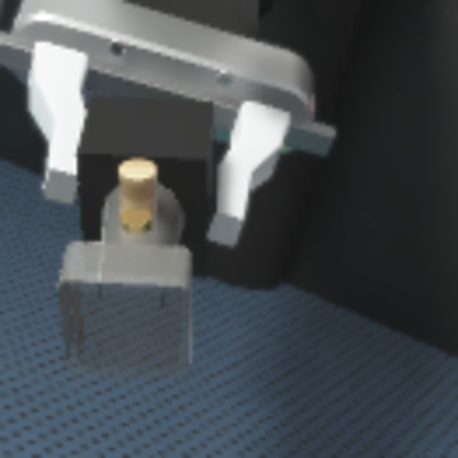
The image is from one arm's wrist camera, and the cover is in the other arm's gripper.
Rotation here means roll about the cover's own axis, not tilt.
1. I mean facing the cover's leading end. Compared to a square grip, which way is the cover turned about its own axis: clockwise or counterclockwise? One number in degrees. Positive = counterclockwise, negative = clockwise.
14.5
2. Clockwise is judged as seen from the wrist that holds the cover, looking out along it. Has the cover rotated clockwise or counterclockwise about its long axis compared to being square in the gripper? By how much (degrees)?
clockwise, 14.5°
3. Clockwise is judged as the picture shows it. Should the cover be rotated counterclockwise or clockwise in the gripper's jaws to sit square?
clockwise
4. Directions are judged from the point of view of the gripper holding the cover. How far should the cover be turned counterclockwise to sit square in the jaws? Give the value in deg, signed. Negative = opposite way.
14.5
